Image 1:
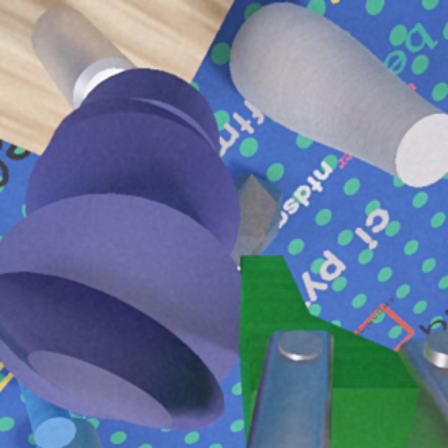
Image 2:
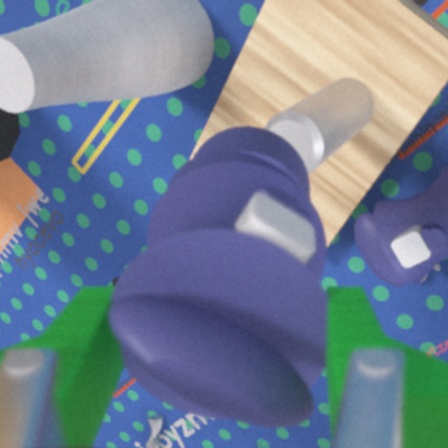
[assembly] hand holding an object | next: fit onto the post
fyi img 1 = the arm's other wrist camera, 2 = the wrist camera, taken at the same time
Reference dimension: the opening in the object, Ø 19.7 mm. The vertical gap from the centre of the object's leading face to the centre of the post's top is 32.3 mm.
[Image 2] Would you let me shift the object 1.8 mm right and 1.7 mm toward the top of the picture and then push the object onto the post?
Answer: Not yet. That move goes the wrong way. Tilt the object's rear end 20.6 deg left, pivoting on its leading end. Shift the object 1.8 mm left and 1.7 mm toward the top of the picture. Then push it straight on.
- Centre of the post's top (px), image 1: (114, 100)
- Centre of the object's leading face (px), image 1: (146, 142)
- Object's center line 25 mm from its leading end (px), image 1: (137, 193)
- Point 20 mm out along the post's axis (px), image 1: (138, 129)
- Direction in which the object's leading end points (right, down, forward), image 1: [0.00, -0.56, 0.83]
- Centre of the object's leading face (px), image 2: (248, 188)
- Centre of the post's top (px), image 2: (289, 147)
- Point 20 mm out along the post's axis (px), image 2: (261, 167)
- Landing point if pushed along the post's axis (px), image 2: (295, 153)
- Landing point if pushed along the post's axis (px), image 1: (106, 94)

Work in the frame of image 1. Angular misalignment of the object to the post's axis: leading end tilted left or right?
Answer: Right

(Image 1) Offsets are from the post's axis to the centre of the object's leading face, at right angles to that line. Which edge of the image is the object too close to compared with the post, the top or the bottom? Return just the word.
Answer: top
